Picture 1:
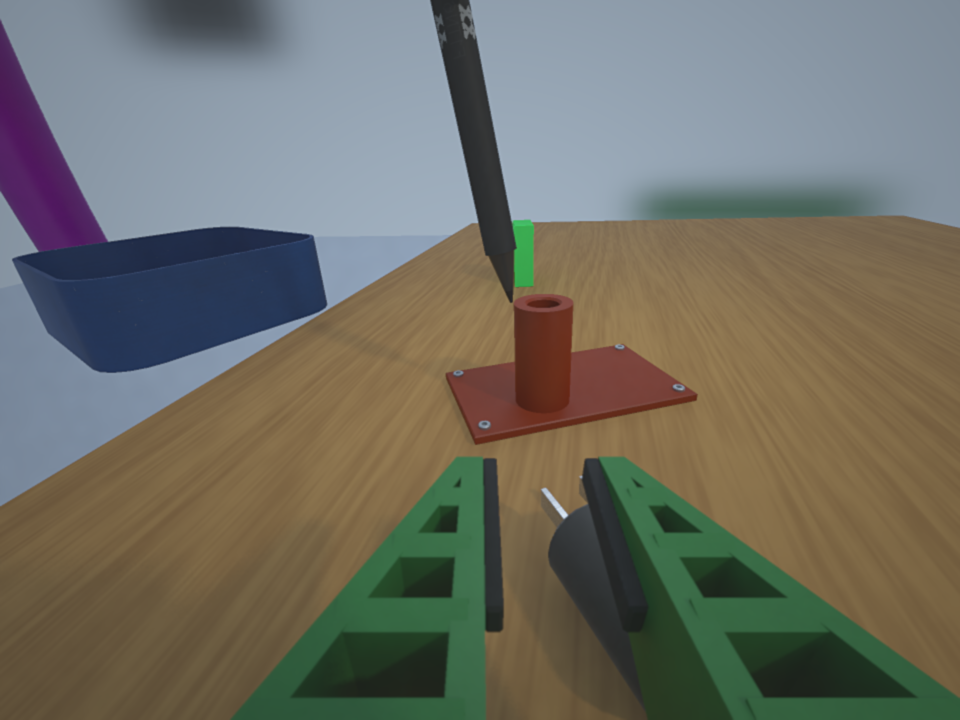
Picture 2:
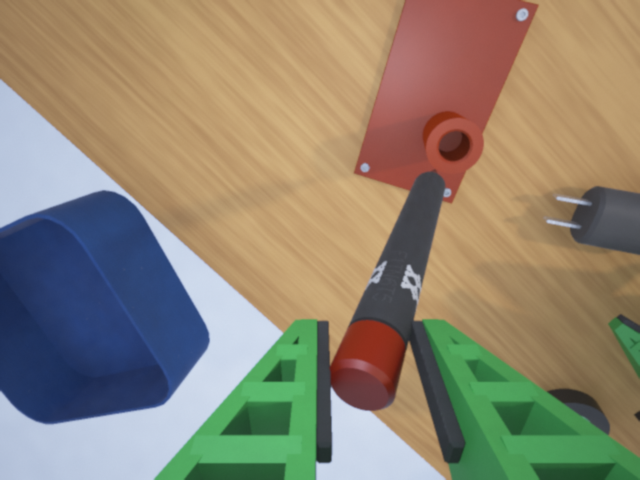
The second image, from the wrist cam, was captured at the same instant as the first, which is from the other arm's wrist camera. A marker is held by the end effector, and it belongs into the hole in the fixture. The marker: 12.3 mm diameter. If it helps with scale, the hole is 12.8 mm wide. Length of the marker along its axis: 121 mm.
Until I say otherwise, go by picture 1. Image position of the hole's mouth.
(543, 302)
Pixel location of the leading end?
(511, 302)
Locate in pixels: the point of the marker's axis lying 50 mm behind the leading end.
(483, 167)
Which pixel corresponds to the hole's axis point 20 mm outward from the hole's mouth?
(543, 250)
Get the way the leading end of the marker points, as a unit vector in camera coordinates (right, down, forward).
[0.22, 0.92, 0.34]
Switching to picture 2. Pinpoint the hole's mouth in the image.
(454, 146)
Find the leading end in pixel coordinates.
(434, 170)
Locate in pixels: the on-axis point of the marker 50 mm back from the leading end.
(418, 218)
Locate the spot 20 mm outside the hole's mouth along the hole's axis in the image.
(460, 155)
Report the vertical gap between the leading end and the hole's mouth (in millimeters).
0.3 mm
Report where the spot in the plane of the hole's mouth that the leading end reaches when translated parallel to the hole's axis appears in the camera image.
(434, 170)
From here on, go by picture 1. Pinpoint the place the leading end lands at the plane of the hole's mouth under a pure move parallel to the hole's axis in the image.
(511, 303)
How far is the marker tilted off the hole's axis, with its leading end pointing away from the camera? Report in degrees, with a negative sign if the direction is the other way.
-4
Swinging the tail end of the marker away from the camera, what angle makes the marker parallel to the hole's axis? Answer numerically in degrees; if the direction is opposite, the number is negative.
-4
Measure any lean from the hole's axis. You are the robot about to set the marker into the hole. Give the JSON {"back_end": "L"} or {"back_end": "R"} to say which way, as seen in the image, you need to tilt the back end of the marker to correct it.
{"back_end": "R"}
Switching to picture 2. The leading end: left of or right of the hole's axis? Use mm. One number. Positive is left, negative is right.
6.8
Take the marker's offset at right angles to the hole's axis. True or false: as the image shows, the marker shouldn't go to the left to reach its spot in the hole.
True
